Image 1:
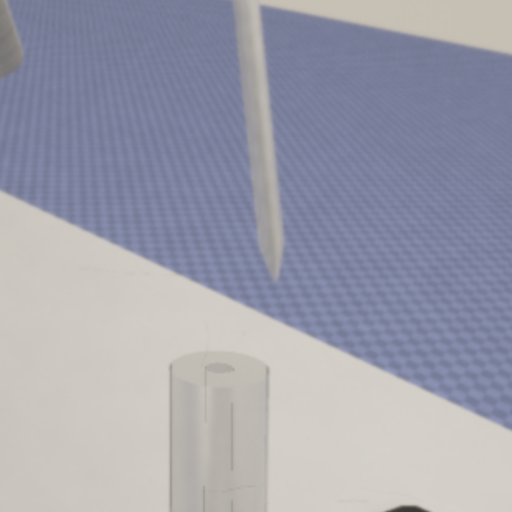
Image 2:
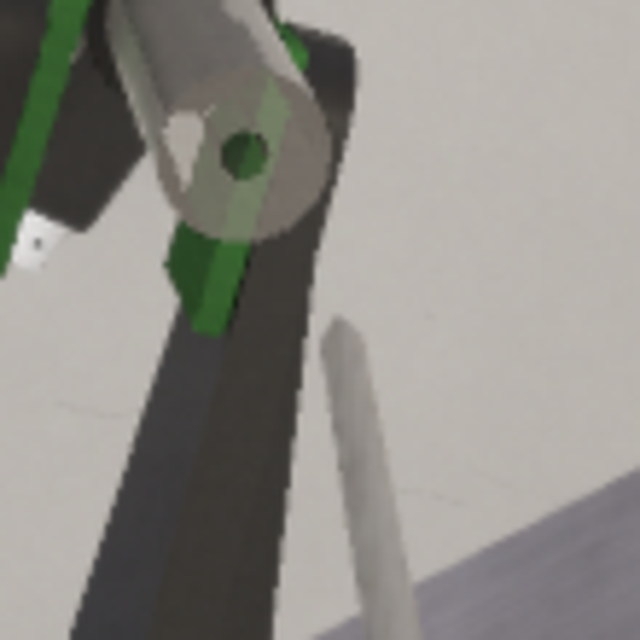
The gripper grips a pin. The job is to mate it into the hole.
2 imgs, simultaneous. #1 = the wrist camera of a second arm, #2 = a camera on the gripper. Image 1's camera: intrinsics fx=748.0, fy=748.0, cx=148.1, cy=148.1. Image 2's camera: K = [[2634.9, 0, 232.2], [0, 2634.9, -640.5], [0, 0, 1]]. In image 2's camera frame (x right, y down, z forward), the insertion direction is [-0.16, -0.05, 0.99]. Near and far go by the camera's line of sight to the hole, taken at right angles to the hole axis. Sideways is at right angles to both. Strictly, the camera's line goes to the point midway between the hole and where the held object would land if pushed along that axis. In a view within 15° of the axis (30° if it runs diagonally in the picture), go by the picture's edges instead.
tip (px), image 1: (275, 280)
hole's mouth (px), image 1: (219, 367)
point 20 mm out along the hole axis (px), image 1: (220, 184)
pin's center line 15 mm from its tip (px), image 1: (260, 134)
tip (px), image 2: (337, 317)
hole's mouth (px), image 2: (244, 155)
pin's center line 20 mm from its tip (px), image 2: (366, 485)
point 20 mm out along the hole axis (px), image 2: (305, 286)
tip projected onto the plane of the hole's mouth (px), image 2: (302, 245)
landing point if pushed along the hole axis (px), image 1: (274, 383)
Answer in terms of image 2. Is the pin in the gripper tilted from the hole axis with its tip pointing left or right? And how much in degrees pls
7° right
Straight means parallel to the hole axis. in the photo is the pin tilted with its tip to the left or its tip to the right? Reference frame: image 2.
right
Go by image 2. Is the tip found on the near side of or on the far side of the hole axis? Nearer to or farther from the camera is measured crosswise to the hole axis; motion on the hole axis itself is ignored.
far side
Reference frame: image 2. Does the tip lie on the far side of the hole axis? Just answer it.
yes
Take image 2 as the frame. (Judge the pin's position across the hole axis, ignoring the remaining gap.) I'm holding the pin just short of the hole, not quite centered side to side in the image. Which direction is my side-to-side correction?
Leftward.
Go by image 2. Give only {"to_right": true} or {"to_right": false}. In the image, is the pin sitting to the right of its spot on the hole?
{"to_right": true}
